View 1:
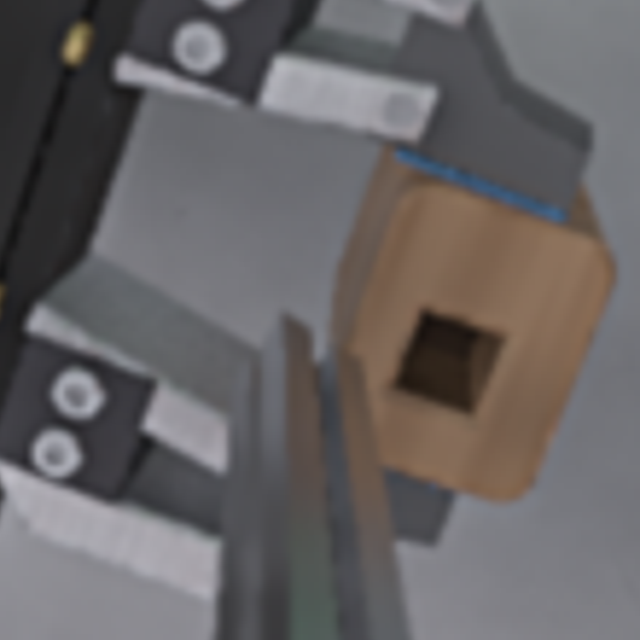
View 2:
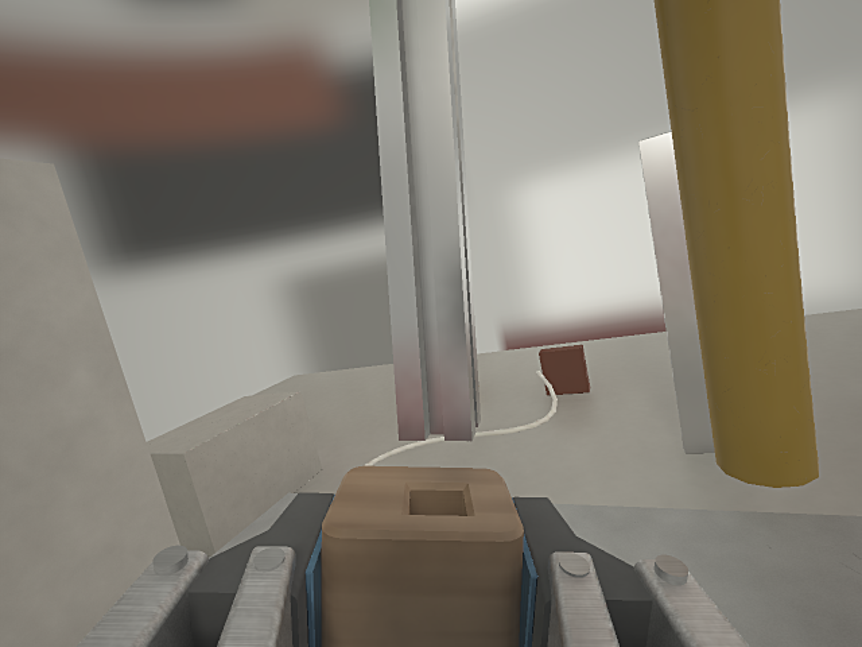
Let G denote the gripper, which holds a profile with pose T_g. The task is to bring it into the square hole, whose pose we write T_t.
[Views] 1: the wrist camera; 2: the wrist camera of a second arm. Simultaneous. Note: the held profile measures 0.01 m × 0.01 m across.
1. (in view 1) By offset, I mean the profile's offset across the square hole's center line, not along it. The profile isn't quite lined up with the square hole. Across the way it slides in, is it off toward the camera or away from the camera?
toward

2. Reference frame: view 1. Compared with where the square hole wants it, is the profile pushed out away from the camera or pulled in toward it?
Pulled in

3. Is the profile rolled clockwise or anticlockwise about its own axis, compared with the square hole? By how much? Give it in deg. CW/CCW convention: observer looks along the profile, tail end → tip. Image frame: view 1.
clockwise, 13°

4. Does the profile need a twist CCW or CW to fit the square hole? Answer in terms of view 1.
It needs a 13° twist CCW.

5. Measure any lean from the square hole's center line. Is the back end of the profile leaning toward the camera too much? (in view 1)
Yes

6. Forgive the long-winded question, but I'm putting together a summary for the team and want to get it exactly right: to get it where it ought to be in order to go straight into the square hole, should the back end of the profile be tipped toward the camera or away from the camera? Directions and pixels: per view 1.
Away

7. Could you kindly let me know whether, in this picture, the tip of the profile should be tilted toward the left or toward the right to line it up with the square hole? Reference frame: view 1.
The tip should be tilted toward the right.

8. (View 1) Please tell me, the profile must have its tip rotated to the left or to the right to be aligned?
To the right.

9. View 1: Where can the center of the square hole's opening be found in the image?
(448, 366)

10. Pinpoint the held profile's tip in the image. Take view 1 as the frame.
(296, 374)

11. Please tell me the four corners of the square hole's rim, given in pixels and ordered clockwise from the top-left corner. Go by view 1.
(421, 310), (507, 340), (475, 421), (390, 392)

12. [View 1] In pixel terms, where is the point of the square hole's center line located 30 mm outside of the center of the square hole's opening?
(456, 472)

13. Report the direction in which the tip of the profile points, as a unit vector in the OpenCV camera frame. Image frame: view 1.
[-0.07, -0.12, 0.99]

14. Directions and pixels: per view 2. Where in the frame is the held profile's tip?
(442, 429)

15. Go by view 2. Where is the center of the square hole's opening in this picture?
(437, 497)

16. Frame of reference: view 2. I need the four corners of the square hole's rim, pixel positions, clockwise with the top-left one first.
(410, 484), (463, 485), (467, 512), (408, 511)

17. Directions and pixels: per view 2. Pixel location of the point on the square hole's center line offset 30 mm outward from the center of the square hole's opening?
(441, 339)

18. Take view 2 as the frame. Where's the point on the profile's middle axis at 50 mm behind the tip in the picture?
(419, 76)

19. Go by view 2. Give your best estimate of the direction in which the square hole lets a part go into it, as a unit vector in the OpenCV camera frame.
[-0.02, 1.00, 0.08]

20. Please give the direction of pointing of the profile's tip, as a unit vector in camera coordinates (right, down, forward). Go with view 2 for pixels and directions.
[0.06, 1.00, 0.03]

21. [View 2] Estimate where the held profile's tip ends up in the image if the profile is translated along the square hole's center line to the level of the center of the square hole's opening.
(439, 555)

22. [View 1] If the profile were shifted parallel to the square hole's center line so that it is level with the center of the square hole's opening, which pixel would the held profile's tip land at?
(305, 315)

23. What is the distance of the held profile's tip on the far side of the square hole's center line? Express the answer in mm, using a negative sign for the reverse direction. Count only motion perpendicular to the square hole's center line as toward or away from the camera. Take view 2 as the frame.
-17.6
